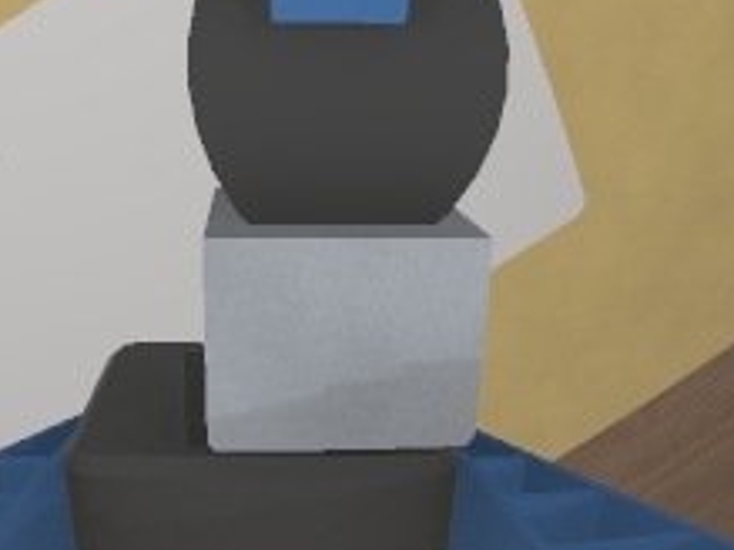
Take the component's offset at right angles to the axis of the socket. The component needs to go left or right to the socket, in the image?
Left

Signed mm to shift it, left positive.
6.0 mm

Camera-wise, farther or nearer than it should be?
Nearer

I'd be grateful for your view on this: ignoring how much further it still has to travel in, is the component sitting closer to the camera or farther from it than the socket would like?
closer

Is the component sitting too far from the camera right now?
No
